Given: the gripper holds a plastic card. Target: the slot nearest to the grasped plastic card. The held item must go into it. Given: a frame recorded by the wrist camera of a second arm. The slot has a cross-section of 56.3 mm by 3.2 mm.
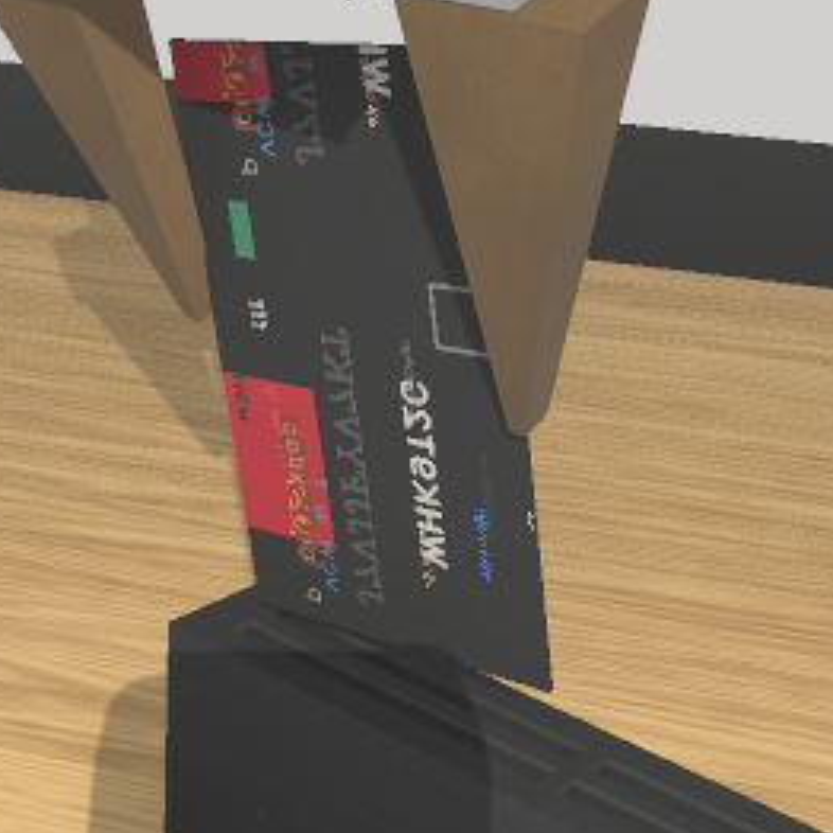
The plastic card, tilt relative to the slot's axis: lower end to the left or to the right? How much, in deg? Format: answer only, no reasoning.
Right, 10 degrees
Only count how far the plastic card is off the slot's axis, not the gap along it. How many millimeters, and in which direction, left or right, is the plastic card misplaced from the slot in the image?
1 mm, right
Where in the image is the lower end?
(396, 643)
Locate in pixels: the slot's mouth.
(383, 694)
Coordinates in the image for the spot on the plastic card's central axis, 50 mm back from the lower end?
(352, 313)
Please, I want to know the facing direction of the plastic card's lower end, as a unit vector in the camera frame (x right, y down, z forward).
[0.14, 0.92, 0.37]
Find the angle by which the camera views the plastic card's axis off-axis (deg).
61 degrees
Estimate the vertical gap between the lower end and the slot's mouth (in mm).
8 mm
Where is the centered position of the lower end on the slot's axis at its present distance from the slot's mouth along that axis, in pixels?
(386, 646)
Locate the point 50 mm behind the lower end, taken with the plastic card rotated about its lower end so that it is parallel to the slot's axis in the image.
(420, 311)
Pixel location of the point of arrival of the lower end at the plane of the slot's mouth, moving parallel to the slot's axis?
(392, 691)
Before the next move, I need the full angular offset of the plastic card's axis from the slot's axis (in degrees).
10 degrees
